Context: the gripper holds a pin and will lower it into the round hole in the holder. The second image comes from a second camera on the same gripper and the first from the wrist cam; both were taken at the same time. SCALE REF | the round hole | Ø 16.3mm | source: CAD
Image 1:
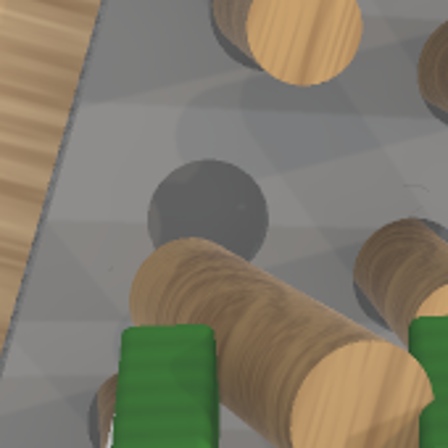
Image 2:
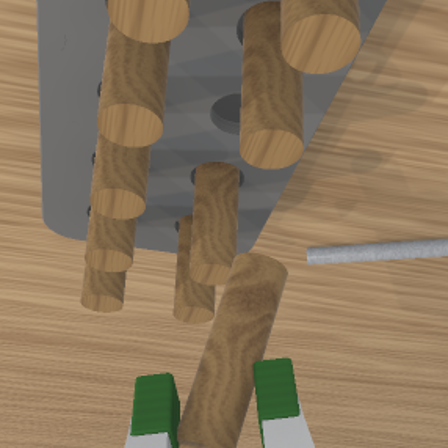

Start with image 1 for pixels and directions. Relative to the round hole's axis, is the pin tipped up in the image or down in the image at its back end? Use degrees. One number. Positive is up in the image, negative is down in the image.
-1
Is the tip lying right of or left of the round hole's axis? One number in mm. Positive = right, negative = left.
-6
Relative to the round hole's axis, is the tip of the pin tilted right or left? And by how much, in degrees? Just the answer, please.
Left, 15°
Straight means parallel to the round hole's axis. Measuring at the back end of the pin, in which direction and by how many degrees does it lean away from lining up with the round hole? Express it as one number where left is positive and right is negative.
-15°
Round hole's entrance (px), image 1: x=208, y=219
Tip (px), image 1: x=187, y=297
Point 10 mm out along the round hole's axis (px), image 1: x=214, y=233
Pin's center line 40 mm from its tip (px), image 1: x=337, y=399
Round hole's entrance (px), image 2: x=241, y=114
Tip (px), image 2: x=260, y=267
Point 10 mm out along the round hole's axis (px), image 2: x=240, y=146
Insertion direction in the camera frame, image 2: [0.05, -0.92, 0.38]
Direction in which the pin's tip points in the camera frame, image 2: [0.30, -0.89, 0.35]
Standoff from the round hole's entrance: 45 mm
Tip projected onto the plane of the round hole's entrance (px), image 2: x=263, y=113
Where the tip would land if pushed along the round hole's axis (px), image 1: x=164, y=222
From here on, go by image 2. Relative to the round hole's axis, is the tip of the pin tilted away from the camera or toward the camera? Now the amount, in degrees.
0°
